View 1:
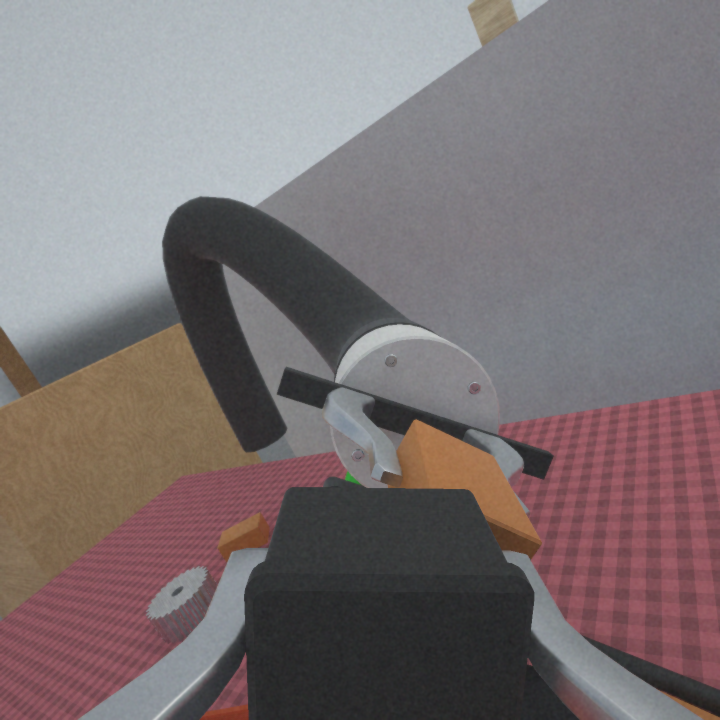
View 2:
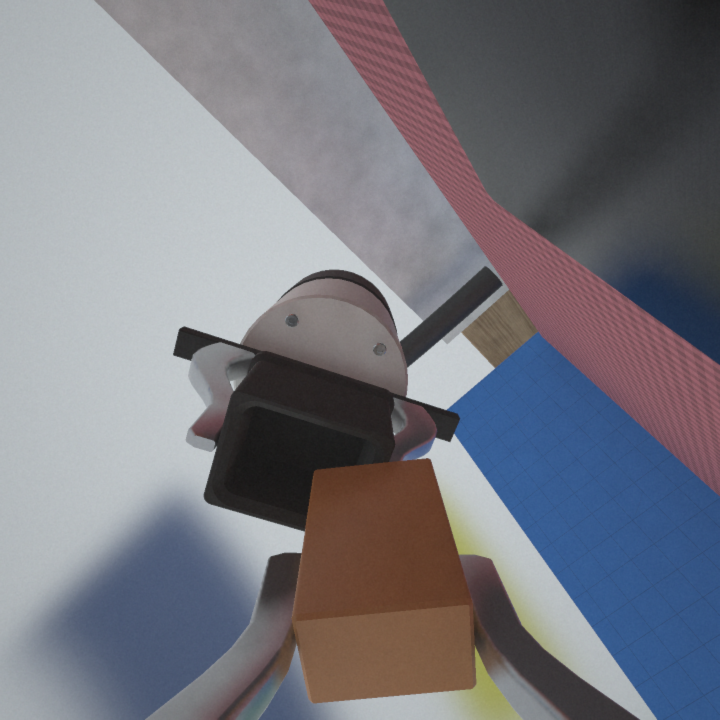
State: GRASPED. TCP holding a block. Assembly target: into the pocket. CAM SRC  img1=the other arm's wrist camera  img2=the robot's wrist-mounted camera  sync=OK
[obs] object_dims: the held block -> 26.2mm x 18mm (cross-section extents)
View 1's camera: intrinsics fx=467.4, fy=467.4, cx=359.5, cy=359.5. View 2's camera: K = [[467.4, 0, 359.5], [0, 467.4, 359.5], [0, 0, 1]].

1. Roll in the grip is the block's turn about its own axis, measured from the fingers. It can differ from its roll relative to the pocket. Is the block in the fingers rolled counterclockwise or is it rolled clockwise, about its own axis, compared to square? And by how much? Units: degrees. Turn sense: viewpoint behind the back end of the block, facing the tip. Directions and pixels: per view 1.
Counterclockwise, 8°
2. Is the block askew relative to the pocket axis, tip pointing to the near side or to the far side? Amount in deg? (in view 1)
Far side, 2°
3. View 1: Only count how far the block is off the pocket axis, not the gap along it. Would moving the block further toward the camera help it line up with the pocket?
Yes
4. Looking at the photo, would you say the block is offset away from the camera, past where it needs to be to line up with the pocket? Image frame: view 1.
Yes
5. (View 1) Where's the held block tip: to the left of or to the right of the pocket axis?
Right
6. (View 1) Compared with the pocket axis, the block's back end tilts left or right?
Right
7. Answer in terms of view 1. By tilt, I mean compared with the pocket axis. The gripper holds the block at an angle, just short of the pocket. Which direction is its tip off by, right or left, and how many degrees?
Left, 2 degrees
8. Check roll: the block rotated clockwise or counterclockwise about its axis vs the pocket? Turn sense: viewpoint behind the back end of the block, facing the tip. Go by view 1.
Counterclockwise
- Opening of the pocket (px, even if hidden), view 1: (377, 553)
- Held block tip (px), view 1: (467, 552)
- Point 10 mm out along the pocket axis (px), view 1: (375, 526)
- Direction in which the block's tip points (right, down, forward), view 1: [-0.02, 0.26, -0.97]
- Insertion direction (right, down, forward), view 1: [0.01, 0.21, -0.98]
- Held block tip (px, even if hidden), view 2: (376, 496)
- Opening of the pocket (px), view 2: (297, 471)
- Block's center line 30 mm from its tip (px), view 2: (383, 604)
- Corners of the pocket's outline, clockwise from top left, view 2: (243, 405), (379, 447), (347, 532), (217, 495)
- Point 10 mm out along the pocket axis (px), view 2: (291, 495)
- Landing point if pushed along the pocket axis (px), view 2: (375, 494)
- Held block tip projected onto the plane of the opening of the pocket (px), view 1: (468, 555)
